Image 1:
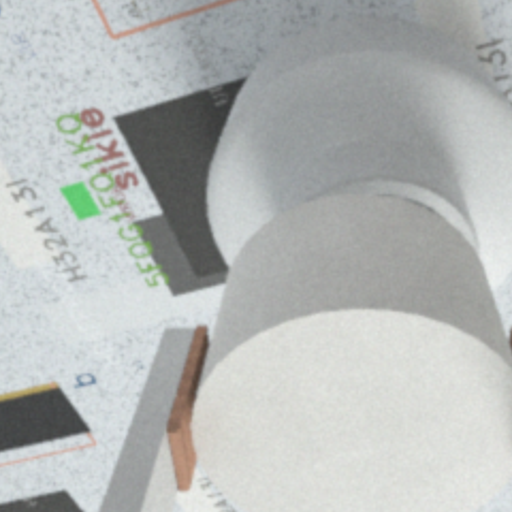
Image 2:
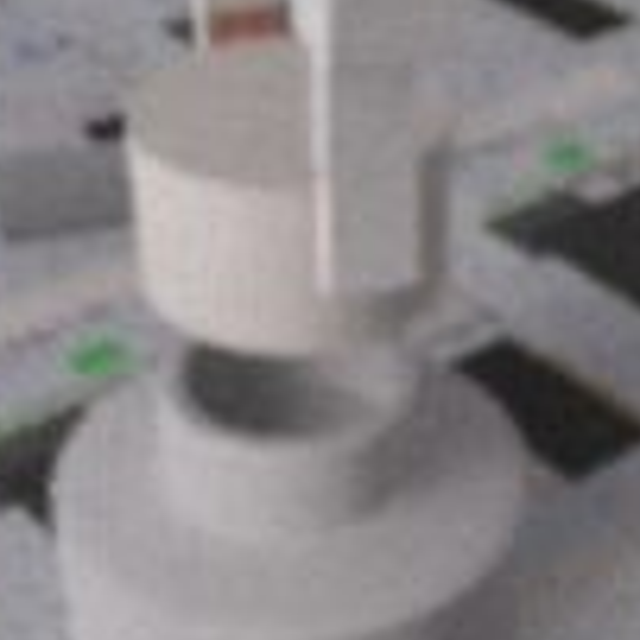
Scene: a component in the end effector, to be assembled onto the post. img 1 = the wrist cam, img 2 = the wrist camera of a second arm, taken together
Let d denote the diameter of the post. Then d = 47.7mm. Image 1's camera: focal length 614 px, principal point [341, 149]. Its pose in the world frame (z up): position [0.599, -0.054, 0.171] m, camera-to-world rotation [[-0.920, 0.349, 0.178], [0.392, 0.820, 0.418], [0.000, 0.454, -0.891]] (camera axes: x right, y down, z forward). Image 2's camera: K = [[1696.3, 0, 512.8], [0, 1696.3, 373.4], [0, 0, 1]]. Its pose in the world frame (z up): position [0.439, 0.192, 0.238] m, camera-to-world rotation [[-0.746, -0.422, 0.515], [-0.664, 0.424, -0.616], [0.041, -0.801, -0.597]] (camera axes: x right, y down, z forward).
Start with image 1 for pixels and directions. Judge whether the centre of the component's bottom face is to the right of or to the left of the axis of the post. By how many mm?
left, 5.2 mm
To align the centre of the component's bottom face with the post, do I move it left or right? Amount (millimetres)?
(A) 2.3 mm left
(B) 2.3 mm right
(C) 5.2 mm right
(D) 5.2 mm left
C
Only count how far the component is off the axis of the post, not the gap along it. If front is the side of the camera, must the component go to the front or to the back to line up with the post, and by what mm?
To the back, 4.2 mm.
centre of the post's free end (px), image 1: [378, 265]
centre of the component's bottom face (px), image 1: [356, 305]
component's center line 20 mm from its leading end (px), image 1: [359, 383]
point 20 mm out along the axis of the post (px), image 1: [383, 326]
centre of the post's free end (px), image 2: [290, 370]
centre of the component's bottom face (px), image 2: [296, 265]
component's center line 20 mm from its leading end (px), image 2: [292, 166]
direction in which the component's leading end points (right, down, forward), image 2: [-0.04, 0.80, 0.60]
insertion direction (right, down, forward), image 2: [-0.04, 0.80, 0.60]
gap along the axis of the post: 18.0 mm
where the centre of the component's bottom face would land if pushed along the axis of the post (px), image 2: [300, 348]
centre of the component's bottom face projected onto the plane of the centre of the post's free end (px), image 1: [354, 252]
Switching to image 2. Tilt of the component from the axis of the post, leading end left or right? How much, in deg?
0°
